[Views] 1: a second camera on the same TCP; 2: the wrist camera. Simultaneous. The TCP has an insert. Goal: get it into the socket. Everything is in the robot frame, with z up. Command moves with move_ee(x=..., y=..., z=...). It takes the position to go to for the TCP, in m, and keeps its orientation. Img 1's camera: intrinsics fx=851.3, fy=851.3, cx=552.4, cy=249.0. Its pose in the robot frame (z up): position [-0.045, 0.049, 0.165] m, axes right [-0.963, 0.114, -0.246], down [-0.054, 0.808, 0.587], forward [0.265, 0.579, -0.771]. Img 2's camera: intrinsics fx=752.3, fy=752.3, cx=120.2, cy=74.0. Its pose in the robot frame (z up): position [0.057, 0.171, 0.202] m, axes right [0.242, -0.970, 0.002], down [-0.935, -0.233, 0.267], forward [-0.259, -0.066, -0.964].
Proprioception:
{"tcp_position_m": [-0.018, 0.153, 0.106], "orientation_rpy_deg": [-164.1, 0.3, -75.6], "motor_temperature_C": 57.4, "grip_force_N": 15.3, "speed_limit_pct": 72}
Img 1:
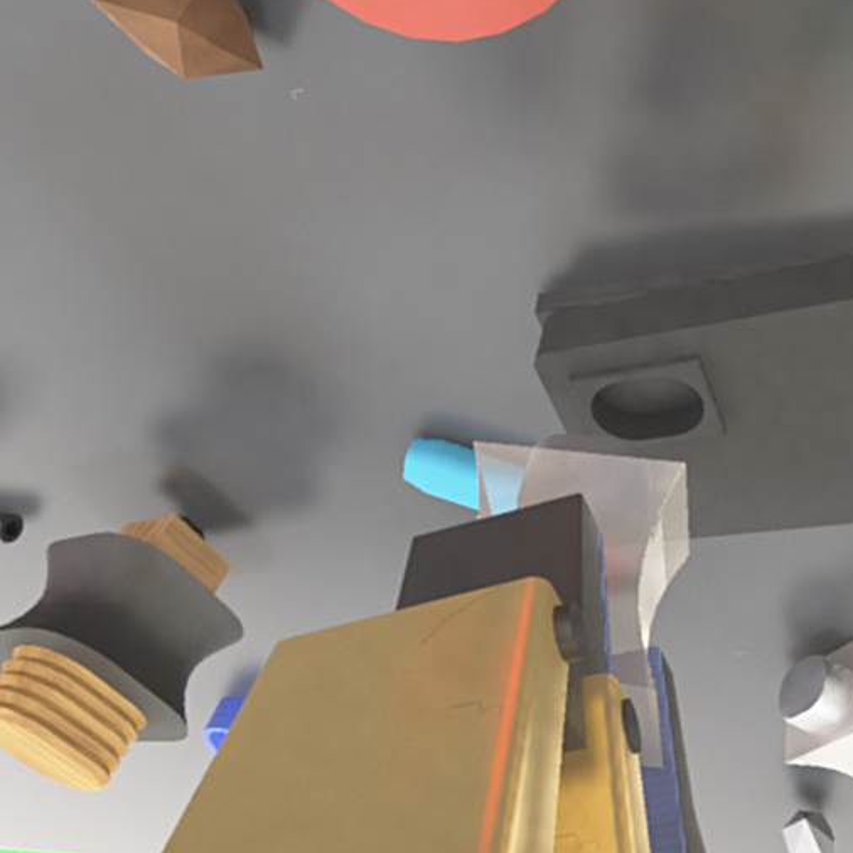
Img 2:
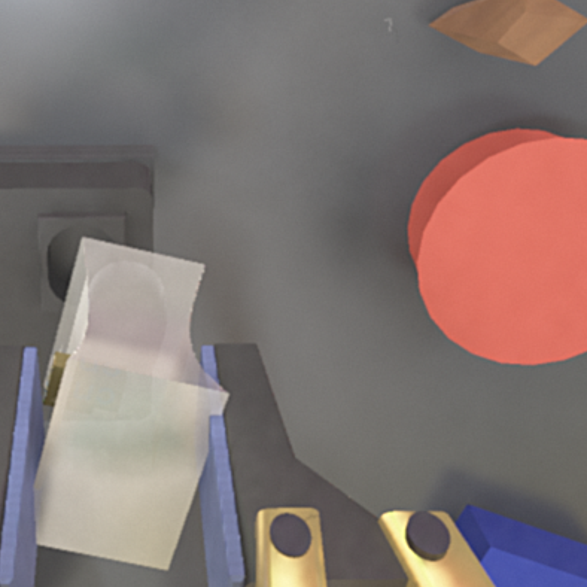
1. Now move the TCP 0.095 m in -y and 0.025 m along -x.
move_ee(x=-0.043, y=0.058, z=0.106)
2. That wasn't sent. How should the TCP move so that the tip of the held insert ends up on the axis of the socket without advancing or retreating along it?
move_ee(x=-0.025, y=0.160, z=0.106)
